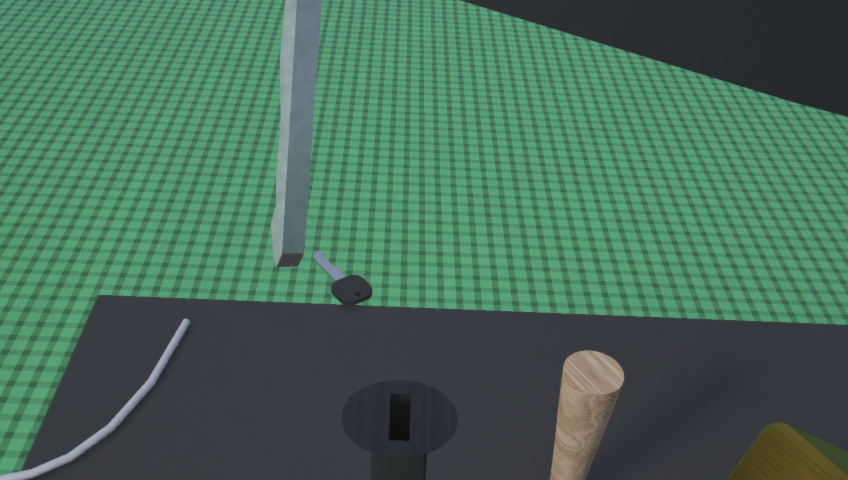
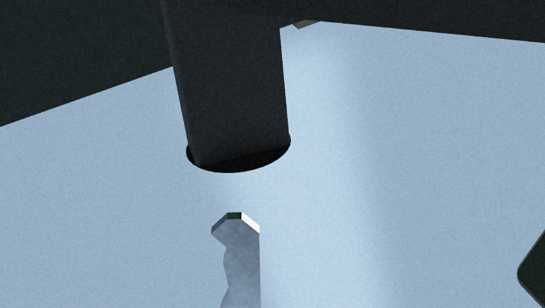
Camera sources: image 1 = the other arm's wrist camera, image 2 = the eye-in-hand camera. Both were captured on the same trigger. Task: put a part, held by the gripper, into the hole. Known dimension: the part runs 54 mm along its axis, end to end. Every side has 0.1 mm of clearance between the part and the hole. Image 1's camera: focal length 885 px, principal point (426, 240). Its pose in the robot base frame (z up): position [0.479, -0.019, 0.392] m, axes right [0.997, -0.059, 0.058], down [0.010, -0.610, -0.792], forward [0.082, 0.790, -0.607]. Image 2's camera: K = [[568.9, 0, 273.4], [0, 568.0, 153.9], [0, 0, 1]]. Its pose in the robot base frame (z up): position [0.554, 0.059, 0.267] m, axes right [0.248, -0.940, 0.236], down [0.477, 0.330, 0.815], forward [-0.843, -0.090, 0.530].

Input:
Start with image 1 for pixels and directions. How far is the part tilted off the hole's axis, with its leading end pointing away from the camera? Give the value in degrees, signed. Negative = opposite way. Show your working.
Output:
If it were straight, the part would be seen about 60° from end-on
It's seen about 65° from end-on
Its rear end leans 65 - 60 = 5° further from the camera, so its leading end points nearer to the camera
So: -5
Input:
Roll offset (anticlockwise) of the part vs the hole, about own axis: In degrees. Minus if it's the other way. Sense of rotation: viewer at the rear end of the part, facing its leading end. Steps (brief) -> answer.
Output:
Across its leading end, its midline runs from (274, 262) to (296, 261)
Matched to the hole, that would run from (274, 260) to (296, 263)
So it's rolled about 16° anticlockwise
So: 16
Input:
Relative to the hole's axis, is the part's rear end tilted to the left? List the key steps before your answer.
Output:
Leading end at (285, 261)
20 mm back along its center line: (296, 88)
If it were straight, that would be at (278, 93)
The difference has a component of 16.4 px to the right
At about 9.74 px/mm, that's 16.4 / 9.74 = 1.7 mm
Its rear end leans asin(1.7 / 20) = 5° that way, so its leading end points to the left
So: no
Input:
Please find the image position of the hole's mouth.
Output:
(399, 416)
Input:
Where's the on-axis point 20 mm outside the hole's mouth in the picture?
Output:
(404, 281)
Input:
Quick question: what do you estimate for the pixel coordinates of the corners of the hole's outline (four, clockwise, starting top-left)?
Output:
(390, 393), (410, 394), (409, 441), (388, 440)
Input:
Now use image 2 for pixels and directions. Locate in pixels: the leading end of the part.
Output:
(234, 215)
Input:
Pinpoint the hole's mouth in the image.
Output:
(238, 143)
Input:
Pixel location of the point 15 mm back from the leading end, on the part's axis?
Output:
(237, 283)
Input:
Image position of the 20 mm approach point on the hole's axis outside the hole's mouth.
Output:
(254, 253)
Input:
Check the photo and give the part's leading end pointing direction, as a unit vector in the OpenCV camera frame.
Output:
[-0.01, -0.90, -0.43]
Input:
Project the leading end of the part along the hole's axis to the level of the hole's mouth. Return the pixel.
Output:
(216, 104)
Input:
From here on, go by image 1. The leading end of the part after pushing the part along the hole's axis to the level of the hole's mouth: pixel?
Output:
(291, 413)
